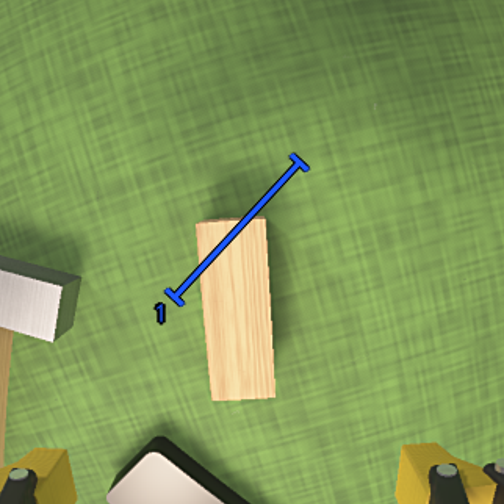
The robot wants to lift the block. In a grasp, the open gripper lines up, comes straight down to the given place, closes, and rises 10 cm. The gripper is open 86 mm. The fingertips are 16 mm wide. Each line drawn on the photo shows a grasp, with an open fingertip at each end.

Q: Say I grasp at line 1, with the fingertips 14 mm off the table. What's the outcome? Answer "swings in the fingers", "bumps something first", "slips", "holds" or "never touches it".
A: slips
